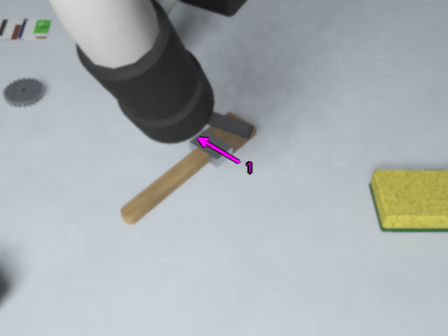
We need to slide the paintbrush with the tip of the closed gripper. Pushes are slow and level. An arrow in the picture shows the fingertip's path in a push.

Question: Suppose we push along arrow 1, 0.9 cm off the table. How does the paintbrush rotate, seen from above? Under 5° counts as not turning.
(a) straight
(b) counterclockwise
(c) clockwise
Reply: b
